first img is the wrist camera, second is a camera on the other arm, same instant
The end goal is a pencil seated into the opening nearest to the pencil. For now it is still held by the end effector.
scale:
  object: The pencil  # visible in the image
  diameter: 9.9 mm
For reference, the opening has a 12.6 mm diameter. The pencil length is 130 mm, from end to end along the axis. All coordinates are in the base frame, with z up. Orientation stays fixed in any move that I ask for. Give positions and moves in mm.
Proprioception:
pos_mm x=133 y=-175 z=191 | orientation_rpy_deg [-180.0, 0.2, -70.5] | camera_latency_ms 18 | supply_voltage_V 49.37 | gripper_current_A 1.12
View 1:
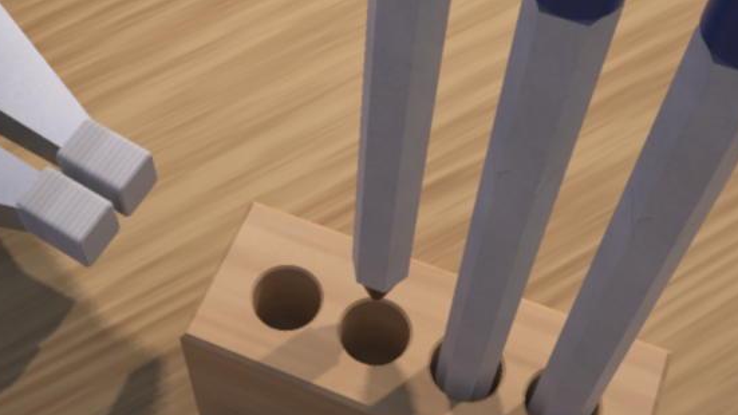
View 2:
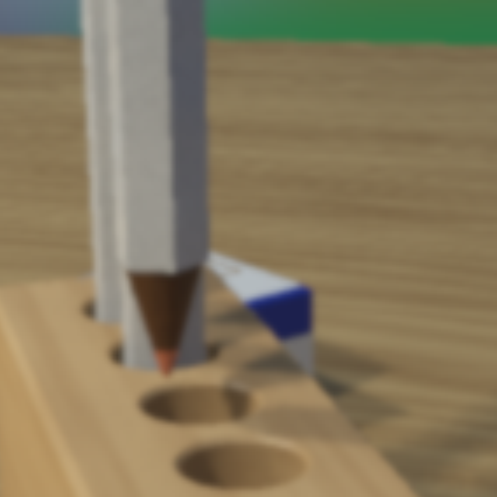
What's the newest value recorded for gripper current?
1.12 A

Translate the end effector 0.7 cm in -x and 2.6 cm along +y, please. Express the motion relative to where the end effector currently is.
x=-7 y=26 z=0

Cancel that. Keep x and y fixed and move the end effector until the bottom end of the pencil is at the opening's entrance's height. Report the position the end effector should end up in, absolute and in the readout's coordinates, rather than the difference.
x=133 y=-175 z=187
